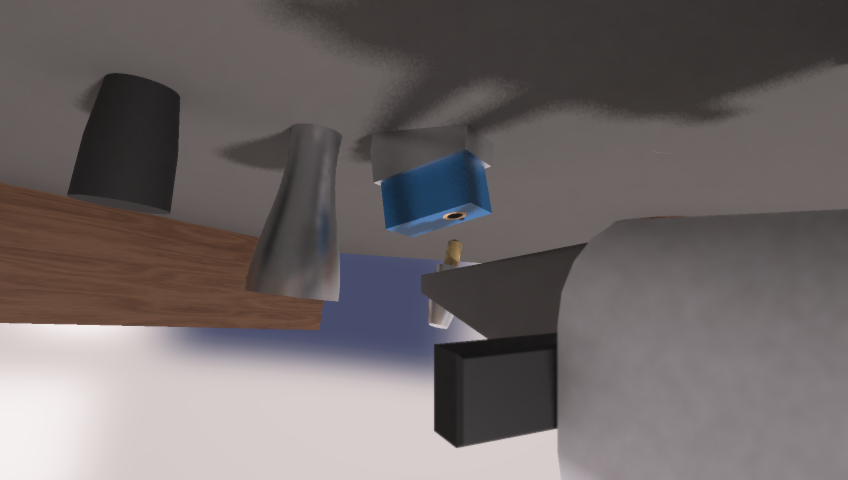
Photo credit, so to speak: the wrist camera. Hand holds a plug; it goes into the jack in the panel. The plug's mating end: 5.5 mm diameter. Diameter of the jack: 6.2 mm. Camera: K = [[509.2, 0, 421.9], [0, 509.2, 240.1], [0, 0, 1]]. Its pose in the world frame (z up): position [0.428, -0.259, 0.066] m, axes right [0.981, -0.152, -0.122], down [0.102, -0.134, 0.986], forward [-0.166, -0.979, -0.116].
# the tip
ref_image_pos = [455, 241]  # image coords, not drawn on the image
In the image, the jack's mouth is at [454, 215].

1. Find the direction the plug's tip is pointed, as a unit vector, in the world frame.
[0.06, -0.22, -0.97]

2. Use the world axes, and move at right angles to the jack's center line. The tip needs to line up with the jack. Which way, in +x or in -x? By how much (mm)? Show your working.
Move right ≈ 1.1 mm, along [0.96, -0.07, -0.25]
Move away from the camera ≈ 2.6 mm, along [-0.03, -0.99, 0.13]
x: 1.1 × 0.96 + 2.6 × -0.03 = 1.0 mm
Final answer: 1.0 mm +x

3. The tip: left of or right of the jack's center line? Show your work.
Tip at [455, 241], jack at [454, 215]
Gap along the axis ≈ 10.9 mm
Pushed straight in, it lands at [451, 214]
Its miss has a component of 2.8 px left
Scale that way ≈ 2.6 px/mm
Offset = 2.8 / 2.6 = 1.1 mm
Final answer: left

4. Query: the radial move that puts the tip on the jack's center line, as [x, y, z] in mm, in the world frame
[0.9, -2.7, 0.1]

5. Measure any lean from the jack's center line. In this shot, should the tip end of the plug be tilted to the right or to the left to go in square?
It should be tilted to the left.

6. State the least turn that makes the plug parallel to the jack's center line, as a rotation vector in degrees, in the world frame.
[6, 18, -4]
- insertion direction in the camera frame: [-0.12, -0.96, 0.26]
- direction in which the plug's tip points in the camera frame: [0.21, -0.92, 0.32]
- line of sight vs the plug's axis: 71 degrees
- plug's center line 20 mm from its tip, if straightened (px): [463, 293]
